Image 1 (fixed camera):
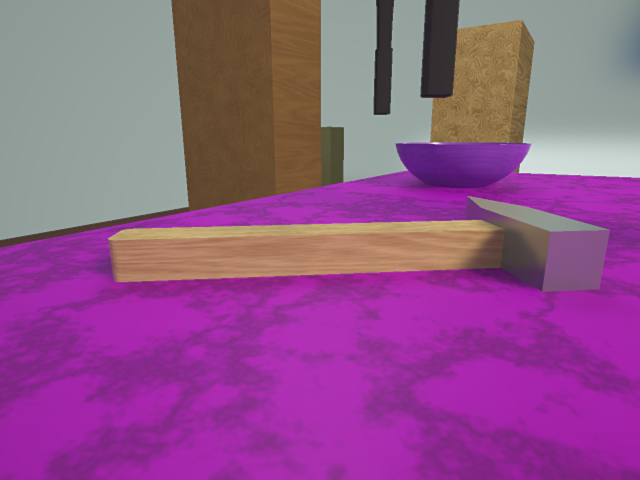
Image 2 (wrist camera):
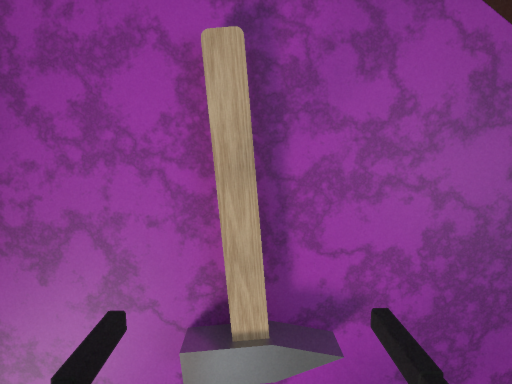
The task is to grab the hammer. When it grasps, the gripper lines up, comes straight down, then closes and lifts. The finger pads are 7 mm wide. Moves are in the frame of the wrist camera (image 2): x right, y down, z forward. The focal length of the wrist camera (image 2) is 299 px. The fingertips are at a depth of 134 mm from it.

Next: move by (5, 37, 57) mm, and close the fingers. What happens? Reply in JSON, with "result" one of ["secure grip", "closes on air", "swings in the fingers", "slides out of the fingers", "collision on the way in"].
{"result": "closes on air"}

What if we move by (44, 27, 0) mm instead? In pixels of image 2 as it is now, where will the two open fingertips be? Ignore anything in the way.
(225, 380) and (467, 376)

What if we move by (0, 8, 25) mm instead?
(147, 316) and (352, 313)

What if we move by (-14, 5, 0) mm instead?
(94, 332) and (339, 329)

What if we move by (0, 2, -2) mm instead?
(124, 328) and (372, 325)

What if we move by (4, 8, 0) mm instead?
(136, 338) and (379, 335)

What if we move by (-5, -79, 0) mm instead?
(115, 142) and (359, 142)

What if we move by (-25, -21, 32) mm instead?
(106, 257) and (303, 256)

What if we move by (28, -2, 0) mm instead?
(190, 316) and (432, 314)
